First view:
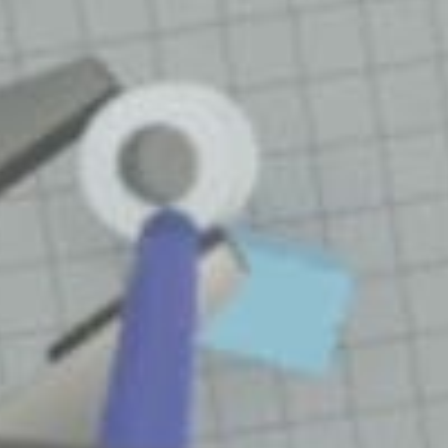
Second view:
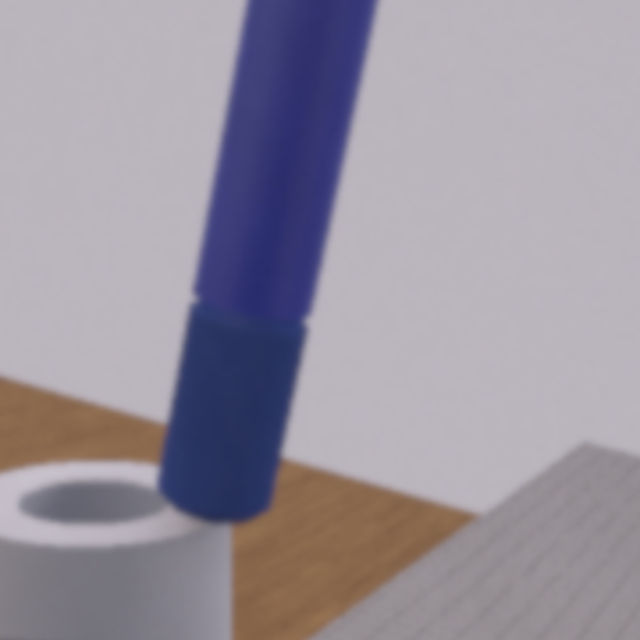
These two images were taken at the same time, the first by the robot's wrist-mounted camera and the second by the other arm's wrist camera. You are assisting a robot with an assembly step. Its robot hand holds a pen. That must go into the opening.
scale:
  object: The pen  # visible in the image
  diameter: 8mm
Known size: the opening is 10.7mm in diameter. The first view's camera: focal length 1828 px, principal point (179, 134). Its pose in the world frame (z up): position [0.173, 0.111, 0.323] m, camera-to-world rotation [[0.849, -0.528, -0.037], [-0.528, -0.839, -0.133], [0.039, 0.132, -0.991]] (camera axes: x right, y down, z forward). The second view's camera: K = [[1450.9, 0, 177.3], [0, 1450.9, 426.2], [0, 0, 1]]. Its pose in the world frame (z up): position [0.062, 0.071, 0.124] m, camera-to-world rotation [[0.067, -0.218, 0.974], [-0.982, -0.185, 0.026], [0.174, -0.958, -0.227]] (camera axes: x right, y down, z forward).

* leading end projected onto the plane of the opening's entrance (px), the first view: (170, 235)
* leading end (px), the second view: (210, 507)
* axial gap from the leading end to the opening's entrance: 0.7 mm
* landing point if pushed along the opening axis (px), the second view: (210, 517)
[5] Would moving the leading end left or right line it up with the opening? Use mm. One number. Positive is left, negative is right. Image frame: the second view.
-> 8.1
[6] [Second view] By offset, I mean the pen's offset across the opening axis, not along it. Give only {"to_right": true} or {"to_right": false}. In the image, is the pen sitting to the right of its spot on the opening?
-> {"to_right": true}
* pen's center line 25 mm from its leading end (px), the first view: (162, 288)
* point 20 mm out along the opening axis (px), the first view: (140, 168)
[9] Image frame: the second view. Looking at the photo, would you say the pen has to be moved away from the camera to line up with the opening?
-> Yes
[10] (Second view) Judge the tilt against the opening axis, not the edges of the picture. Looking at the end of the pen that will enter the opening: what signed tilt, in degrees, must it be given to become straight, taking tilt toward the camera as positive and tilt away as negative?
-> 4°
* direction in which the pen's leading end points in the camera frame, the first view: [0.02, -0.18, 0.98]
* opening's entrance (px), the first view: (157, 164)
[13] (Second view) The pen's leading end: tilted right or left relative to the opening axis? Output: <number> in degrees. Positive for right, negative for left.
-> -10
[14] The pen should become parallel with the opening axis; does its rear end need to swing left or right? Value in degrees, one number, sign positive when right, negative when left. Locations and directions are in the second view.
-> -10
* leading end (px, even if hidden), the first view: (169, 235)
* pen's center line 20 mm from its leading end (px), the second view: (268, 218)
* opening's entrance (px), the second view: (93, 499)
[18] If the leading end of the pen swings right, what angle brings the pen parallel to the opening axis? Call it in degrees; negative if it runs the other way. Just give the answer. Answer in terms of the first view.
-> 3
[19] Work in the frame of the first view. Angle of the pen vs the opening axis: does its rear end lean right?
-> yes
